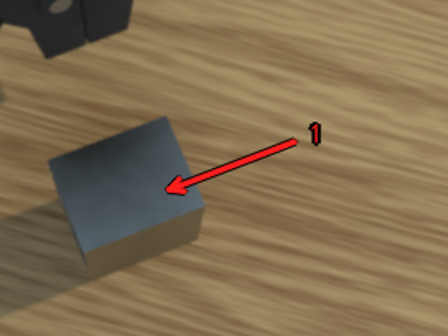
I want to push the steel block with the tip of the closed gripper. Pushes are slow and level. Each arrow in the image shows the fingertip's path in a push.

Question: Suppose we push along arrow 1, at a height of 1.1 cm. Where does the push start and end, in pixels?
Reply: From (294, 141) to (169, 189)

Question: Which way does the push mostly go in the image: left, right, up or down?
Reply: left

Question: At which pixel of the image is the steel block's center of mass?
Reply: (126, 202)

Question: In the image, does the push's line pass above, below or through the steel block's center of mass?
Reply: Through it

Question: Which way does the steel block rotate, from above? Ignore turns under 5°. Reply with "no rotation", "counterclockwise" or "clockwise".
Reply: no rotation
